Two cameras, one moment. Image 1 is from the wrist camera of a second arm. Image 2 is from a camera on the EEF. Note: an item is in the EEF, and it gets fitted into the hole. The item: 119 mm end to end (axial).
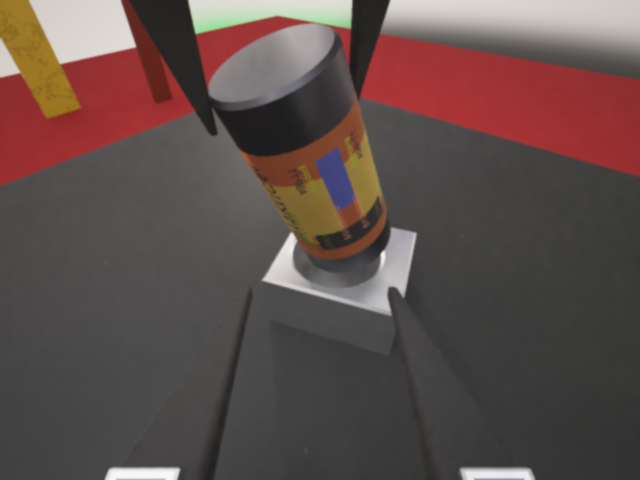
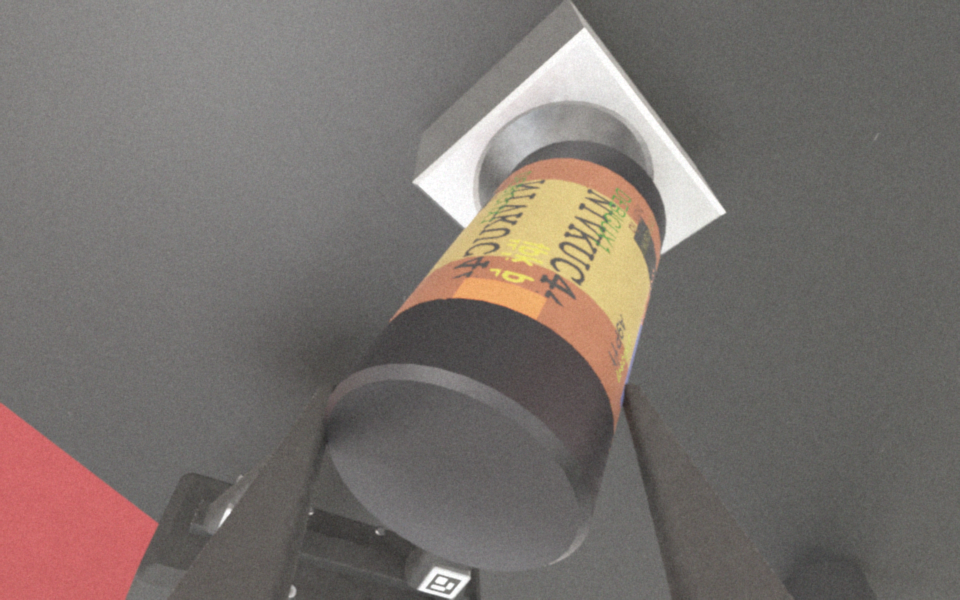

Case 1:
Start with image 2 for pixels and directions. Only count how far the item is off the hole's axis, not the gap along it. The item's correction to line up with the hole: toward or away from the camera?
Toward

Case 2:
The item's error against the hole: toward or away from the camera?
Away

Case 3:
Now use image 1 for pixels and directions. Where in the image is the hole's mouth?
(336, 251)

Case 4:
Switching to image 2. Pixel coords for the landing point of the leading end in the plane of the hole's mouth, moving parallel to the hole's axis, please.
(575, 199)

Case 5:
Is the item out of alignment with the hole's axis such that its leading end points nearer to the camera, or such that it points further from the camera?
further

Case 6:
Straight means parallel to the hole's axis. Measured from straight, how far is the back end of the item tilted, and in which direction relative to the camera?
8°, toward the camera

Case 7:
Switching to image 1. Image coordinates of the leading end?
(347, 236)

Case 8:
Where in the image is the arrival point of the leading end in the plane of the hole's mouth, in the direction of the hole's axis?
(345, 252)

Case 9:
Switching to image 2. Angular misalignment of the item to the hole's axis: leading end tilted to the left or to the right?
right

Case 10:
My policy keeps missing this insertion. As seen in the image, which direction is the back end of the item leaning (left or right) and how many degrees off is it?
Left, 19 degrees

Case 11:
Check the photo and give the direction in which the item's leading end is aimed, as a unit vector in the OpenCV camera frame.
[0.35, -0.55, 0.76]

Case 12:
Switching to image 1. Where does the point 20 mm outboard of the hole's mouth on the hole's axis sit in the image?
(338, 229)

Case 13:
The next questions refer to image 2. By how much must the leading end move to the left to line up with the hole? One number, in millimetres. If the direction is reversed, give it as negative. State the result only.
4

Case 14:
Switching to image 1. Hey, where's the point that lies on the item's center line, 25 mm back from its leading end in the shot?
(336, 212)

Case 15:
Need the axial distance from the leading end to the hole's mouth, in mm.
15 mm

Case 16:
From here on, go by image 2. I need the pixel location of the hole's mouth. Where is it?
(562, 190)

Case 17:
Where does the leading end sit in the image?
(580, 219)
